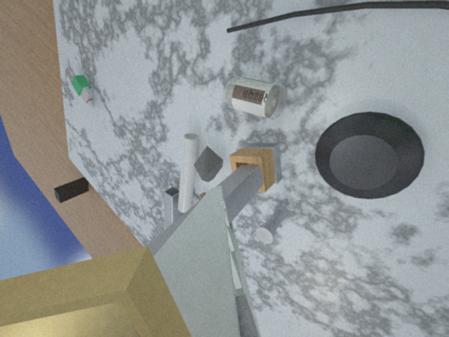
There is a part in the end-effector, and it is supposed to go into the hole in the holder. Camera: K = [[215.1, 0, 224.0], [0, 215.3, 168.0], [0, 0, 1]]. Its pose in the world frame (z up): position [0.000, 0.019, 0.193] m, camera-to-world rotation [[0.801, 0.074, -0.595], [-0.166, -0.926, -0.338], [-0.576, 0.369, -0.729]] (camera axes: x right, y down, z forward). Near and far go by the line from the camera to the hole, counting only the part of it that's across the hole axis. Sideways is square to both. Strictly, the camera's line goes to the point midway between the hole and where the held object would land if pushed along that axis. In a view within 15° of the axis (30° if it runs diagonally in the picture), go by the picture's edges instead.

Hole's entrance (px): (246, 173)
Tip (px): (252, 174)
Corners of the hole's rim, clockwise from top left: (235, 162), (255, 163), (258, 185), (238, 182)
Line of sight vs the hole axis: 39°
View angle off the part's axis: 39°
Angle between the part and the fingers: 34°
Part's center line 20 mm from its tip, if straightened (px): (240, 184)
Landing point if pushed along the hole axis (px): (253, 174)
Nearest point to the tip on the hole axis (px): (245, 174)

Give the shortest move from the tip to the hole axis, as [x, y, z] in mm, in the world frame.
[-6.8, -0.2, 0.0]

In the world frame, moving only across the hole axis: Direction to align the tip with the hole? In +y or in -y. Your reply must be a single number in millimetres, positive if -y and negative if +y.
0

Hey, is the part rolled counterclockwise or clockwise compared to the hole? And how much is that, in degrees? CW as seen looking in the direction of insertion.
5° counterclockwise

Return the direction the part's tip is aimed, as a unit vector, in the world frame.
[-0.03, 0.05, -1.00]

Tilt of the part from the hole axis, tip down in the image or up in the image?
Up

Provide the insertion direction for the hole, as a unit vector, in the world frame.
[0.00, 0.00, -1.00]

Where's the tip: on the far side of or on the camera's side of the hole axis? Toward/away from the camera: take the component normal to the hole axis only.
Camera's side

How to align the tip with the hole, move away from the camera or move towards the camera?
Away

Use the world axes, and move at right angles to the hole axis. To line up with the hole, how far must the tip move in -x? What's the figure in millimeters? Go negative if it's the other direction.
+7
